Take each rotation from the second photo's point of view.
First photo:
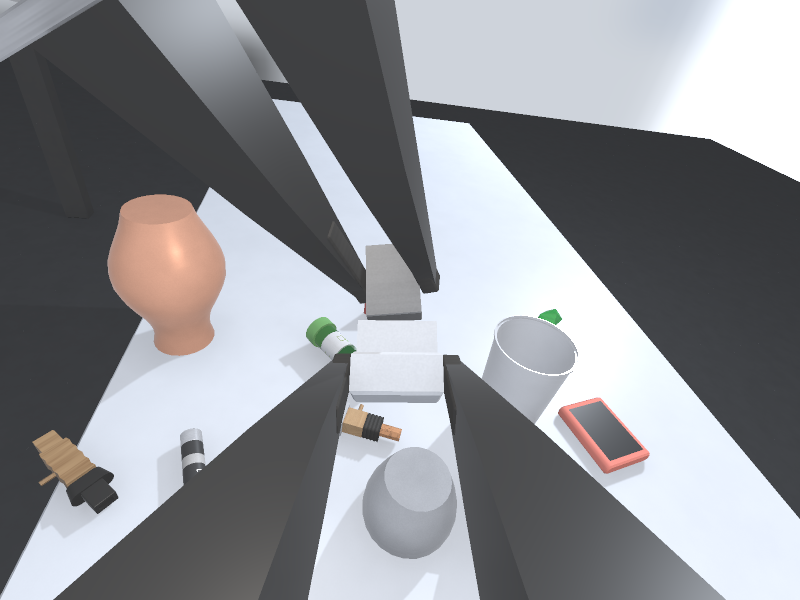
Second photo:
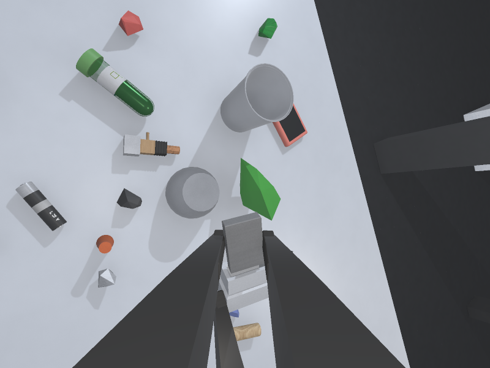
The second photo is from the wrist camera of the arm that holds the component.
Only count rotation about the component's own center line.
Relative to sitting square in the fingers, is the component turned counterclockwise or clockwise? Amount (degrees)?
20° counterclockwise

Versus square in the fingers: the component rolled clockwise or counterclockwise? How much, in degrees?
20° counterclockwise
